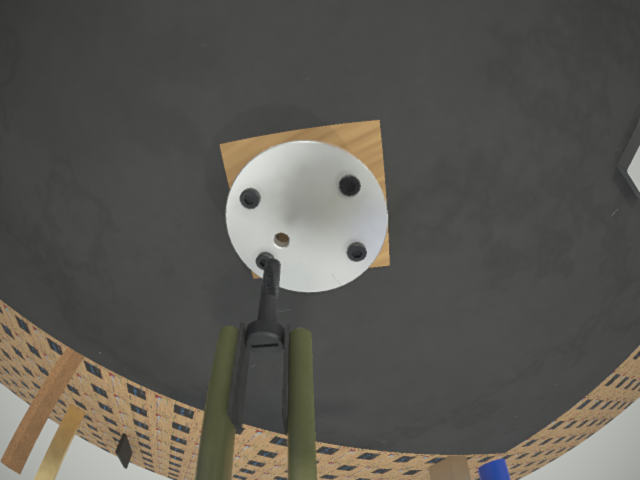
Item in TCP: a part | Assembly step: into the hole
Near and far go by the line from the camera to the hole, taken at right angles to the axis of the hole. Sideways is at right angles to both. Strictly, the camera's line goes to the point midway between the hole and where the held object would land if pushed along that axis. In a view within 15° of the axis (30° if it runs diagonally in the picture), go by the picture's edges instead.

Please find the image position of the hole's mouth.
(281, 240)

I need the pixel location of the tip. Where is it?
(272, 264)

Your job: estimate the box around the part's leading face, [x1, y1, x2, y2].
[264, 257, 280, 270]

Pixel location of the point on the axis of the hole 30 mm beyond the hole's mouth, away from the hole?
(263, 291)

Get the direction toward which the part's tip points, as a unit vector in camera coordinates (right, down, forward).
[-0.04, -0.59, 0.81]

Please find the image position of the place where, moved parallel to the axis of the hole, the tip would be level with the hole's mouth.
(281, 240)

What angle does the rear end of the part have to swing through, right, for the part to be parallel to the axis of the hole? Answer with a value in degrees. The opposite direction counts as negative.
-9

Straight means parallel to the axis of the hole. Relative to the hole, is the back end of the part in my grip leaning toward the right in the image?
Yes

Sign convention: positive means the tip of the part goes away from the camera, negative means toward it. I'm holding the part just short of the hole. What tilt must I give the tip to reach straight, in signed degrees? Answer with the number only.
8

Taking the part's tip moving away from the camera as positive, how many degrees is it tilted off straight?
-8°

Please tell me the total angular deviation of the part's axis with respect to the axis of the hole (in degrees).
12 degrees

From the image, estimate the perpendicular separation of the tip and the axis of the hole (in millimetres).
0 mm
